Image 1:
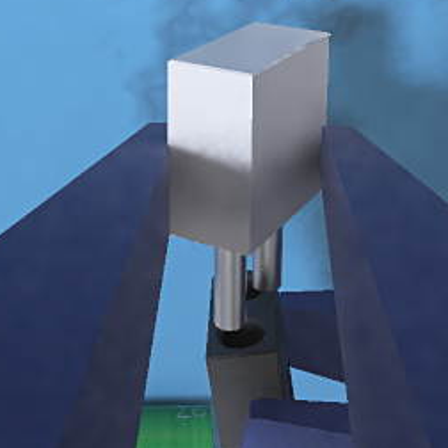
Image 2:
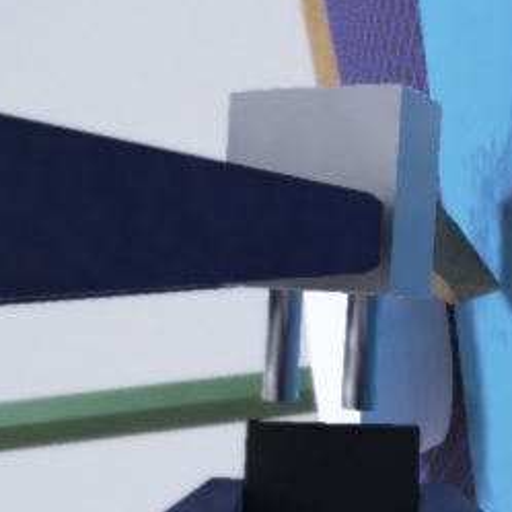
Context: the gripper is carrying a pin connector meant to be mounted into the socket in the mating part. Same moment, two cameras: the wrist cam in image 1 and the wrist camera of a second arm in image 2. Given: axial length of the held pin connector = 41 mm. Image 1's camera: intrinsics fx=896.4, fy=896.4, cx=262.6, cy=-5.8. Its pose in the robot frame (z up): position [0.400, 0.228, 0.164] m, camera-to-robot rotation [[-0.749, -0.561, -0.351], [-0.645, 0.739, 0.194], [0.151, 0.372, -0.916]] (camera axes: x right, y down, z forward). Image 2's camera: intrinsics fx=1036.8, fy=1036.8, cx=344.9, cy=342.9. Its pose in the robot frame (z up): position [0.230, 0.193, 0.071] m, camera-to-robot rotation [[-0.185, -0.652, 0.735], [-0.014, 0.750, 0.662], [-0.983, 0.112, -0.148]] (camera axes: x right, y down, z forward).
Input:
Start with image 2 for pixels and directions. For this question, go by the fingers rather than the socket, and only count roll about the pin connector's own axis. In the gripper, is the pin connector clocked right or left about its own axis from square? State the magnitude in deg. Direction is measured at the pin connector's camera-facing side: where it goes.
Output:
27.7 degrees left
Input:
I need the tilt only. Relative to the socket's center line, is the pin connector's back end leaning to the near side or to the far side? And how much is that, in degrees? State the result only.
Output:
9.0 degrees to the near side
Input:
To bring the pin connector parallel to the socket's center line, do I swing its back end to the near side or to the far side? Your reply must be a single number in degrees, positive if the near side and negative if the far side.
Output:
-9.0
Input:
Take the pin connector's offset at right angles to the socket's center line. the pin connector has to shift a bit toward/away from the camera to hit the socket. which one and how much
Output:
away, 1.4 mm
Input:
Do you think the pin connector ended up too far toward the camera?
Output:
Yes
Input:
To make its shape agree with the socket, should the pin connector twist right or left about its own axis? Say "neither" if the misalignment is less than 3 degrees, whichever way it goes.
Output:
right
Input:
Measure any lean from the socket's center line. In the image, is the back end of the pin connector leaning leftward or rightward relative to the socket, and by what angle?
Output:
Rightward, 1.5°
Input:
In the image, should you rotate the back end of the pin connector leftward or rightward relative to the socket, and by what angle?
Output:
Leftward, 1.5°
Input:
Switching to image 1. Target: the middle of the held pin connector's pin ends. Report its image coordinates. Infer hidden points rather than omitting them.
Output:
(249, 301)
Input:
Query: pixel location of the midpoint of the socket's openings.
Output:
(242, 308)
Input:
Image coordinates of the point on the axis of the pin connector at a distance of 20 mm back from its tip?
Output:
(251, 180)
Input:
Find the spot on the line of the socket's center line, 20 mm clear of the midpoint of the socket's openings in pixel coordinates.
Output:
(223, 193)
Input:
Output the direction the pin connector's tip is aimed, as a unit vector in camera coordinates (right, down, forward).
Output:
[-0.02, 0.98, 0.21]
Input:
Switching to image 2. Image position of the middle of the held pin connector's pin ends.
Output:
(318, 404)
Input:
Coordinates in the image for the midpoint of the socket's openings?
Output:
(333, 423)
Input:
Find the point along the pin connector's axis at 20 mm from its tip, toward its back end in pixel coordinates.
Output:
(326, 254)
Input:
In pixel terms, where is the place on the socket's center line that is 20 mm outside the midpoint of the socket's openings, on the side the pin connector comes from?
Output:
(337, 277)
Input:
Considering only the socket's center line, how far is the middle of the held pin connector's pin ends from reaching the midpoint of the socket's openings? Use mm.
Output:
2.4 mm
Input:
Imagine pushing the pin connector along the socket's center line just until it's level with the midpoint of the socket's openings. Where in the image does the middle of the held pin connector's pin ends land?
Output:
(317, 422)
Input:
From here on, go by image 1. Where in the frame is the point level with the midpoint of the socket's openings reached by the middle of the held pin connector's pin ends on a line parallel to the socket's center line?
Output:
(251, 315)
